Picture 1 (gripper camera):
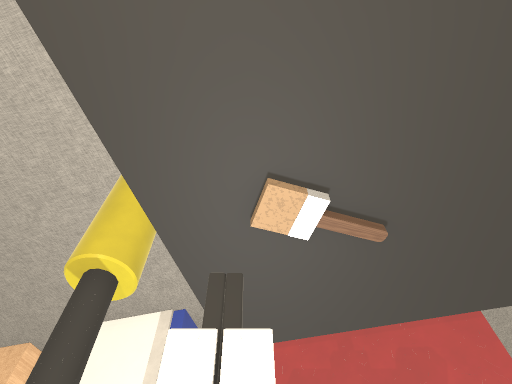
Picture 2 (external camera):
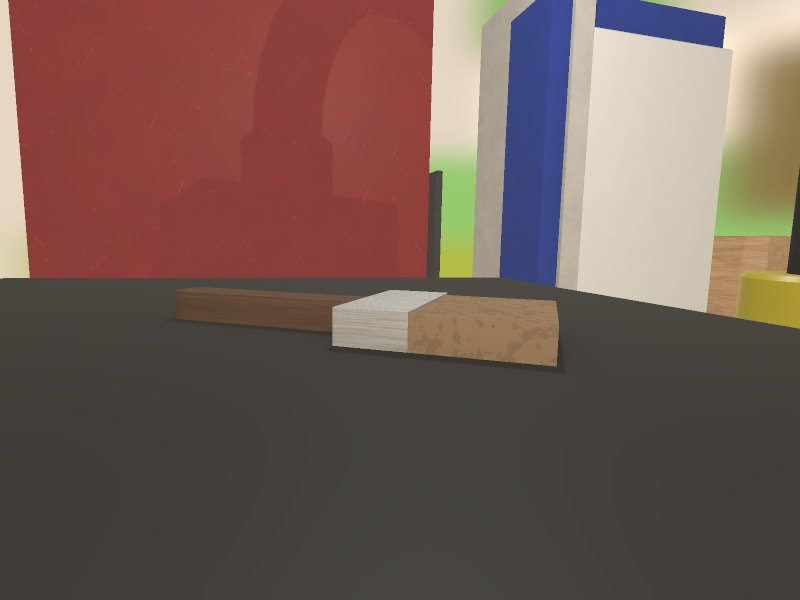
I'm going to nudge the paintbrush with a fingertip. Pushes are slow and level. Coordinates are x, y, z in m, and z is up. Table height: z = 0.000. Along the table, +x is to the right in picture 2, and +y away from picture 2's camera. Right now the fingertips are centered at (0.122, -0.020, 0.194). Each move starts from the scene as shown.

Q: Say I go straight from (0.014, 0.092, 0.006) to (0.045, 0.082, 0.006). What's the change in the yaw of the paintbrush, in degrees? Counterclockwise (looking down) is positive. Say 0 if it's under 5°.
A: 13

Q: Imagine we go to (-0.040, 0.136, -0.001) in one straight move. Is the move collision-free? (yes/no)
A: no

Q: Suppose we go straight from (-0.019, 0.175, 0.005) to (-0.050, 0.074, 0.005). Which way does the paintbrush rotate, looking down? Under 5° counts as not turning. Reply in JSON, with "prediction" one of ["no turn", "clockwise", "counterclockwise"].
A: {"prediction": "counterclockwise"}

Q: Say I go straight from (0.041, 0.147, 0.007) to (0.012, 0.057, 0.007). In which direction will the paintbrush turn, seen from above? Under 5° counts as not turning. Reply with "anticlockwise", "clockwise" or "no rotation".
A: anticlockwise

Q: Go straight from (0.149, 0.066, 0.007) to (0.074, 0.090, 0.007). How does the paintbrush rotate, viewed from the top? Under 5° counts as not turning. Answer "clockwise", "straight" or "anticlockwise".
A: straight

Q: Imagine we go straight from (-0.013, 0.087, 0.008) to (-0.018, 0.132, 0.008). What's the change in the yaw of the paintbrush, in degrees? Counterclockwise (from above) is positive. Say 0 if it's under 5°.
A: -17
